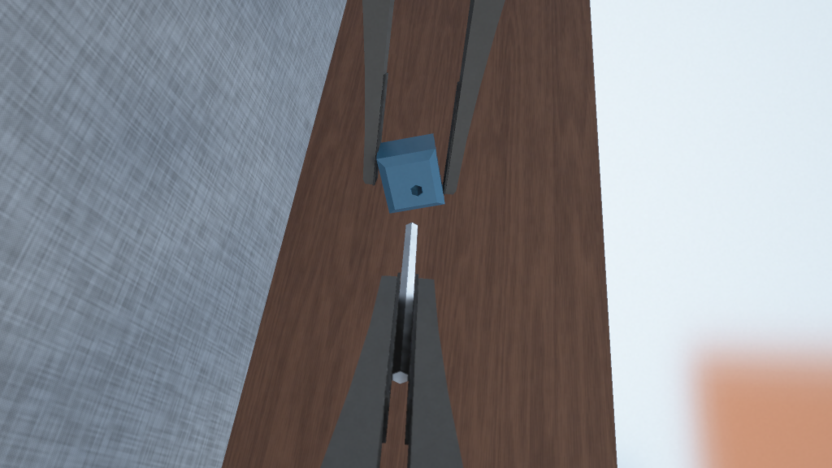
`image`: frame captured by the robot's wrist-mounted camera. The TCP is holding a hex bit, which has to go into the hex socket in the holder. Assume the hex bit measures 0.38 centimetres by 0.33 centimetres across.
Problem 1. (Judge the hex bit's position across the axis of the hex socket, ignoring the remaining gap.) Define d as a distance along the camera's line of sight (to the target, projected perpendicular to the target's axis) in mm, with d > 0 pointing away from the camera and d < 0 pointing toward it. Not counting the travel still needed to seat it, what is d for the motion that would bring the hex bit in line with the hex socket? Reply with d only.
3

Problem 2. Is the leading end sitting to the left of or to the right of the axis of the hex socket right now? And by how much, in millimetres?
Left, 2 mm

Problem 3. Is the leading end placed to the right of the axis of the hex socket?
No

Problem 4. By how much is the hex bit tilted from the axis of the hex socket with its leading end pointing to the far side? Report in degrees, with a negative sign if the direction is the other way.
1

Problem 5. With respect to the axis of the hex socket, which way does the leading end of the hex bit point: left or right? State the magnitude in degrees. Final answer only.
Right, 3°

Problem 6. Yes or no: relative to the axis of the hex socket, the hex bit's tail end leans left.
Yes
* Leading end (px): (411,227)
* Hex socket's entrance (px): (416,190)
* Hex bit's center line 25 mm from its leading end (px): (407,277)
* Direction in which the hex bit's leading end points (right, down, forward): [0.03, -0.51, 0.86]
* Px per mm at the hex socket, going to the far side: 2.7
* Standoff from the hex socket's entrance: 28 mm
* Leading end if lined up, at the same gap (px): (418,235)
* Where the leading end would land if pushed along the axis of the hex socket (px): (410,183)
